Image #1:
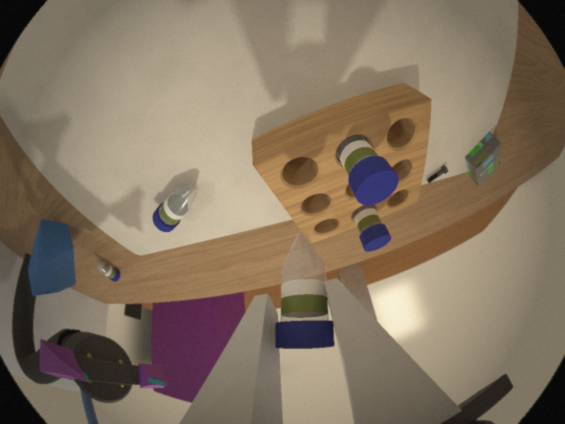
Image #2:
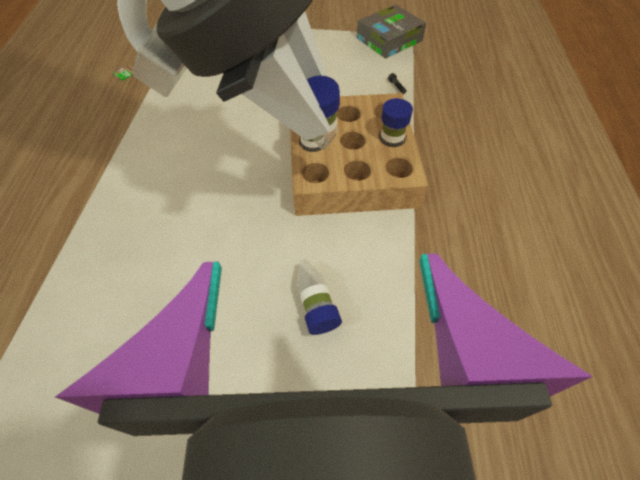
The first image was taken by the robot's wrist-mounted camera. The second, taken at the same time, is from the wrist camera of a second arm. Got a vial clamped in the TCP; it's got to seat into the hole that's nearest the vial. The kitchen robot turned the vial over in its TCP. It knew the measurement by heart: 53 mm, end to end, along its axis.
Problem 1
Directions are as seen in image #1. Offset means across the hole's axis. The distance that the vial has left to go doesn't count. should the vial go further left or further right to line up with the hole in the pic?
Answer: further right

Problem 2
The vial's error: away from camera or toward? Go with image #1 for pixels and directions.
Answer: Away from the camera.

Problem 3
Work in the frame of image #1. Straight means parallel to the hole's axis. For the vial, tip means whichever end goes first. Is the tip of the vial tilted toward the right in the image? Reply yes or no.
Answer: yes
